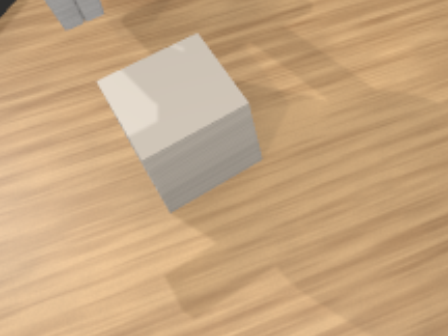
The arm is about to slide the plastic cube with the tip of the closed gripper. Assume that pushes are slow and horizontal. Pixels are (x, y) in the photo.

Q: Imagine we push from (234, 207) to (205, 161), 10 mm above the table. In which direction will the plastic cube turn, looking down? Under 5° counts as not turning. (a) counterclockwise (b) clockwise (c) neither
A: c
